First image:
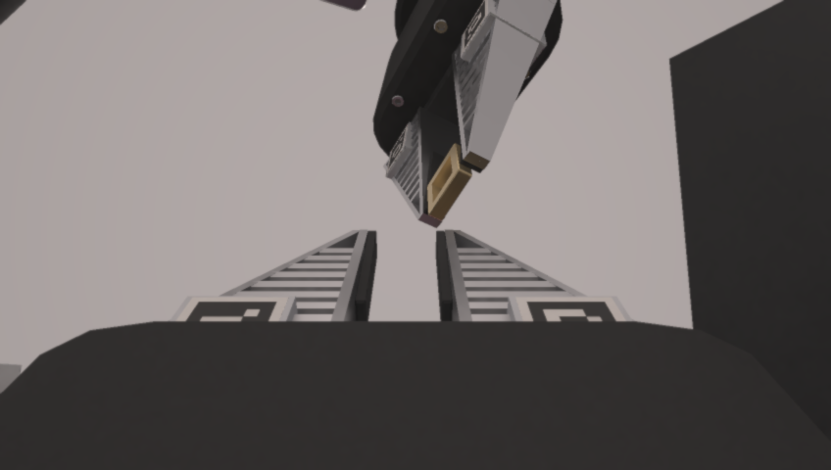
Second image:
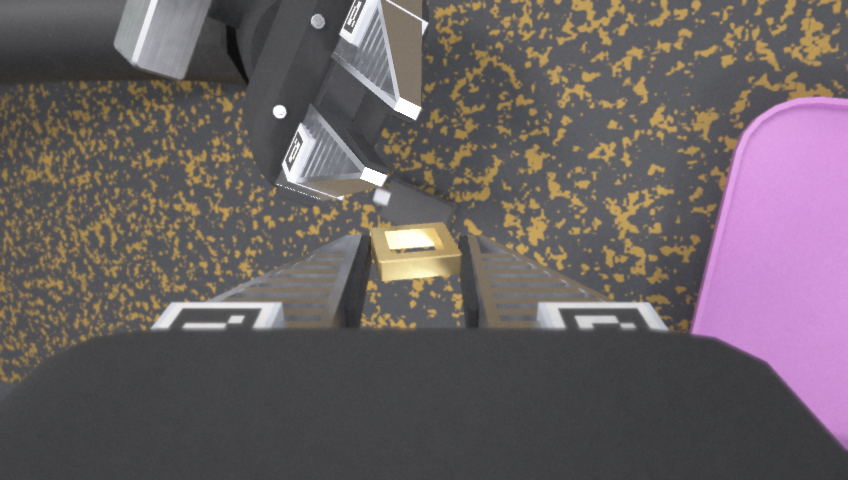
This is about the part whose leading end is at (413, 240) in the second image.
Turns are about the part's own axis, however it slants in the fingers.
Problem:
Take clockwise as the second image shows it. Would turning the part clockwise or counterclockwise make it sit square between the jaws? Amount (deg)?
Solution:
clockwise, 11°
